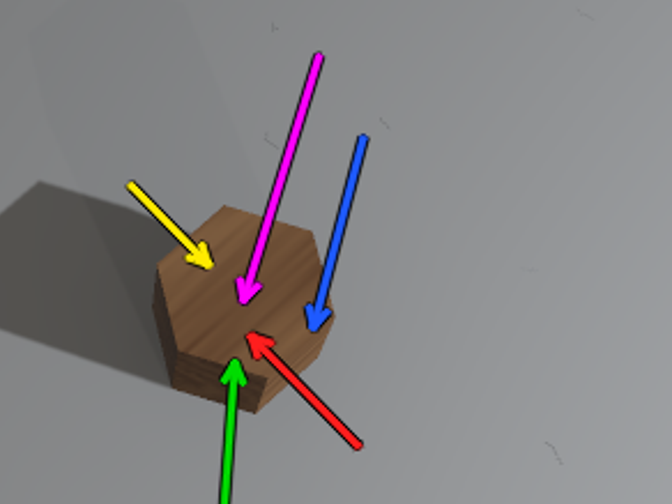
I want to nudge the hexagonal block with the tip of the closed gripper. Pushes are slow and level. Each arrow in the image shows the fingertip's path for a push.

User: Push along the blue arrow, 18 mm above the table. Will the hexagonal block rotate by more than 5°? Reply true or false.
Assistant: true
